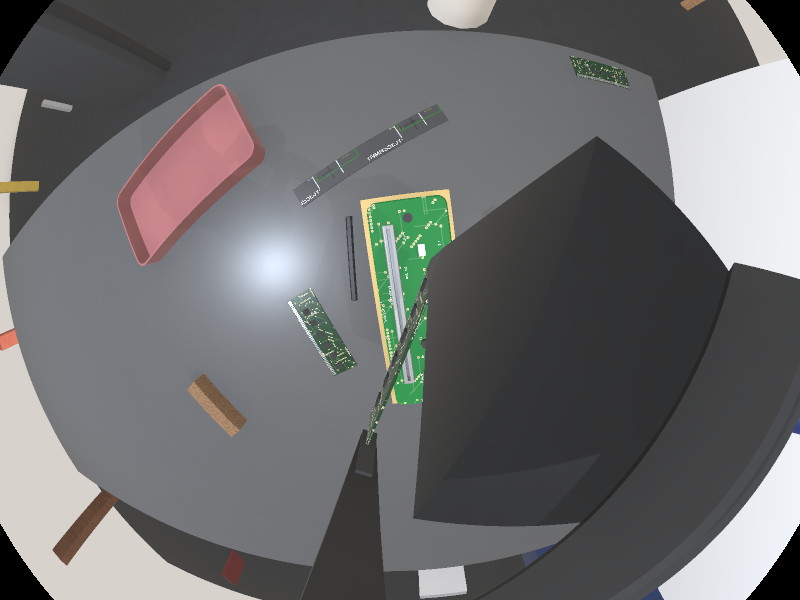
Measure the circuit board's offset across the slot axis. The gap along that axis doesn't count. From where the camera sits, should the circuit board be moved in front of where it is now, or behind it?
in front
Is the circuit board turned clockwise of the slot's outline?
Yes.
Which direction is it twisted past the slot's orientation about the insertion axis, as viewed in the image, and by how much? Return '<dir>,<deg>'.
clockwise,28
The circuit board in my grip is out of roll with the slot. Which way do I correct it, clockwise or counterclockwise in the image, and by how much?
Counterclockwise, by 28°.
